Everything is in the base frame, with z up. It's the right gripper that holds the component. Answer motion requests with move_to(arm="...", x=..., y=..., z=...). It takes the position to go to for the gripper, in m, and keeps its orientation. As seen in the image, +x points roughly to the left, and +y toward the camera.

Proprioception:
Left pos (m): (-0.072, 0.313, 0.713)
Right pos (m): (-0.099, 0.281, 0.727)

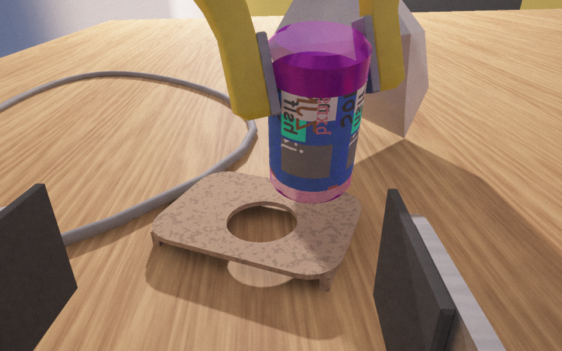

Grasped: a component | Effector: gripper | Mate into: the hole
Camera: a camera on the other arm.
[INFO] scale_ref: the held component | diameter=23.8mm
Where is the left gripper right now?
(-0.072, 0.313, 0.713)

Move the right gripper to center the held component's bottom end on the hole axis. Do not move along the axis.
move_to(arm="right", x=-0.085, y=0.266, z=0.727)

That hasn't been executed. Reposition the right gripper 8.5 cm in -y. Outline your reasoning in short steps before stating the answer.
Now at (-0.099, 0.281, 0.727)
Move by (0.000, -0.085, 0.000)
x: -0.099 + 0.000 = -0.099
y: 0.281 - 0.085 = 0.196
z: 0.727 + 0.000 = 0.727
So: move_to(arm="right", x=-0.099, y=0.196, z=0.727)
